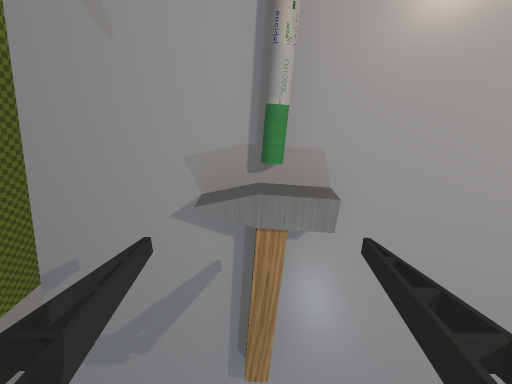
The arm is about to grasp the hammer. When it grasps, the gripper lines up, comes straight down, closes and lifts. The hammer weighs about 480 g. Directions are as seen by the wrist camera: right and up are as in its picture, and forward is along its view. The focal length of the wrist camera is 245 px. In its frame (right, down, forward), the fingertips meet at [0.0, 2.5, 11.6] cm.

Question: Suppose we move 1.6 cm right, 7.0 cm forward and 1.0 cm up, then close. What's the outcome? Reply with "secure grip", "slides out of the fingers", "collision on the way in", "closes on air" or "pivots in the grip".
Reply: secure grip

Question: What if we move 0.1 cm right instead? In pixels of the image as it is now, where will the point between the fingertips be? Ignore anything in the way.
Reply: [259, 244]

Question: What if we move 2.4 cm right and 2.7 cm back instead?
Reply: [322, 261]

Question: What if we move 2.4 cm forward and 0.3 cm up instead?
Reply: [256, 230]

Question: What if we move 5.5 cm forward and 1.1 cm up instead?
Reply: [256, 211]
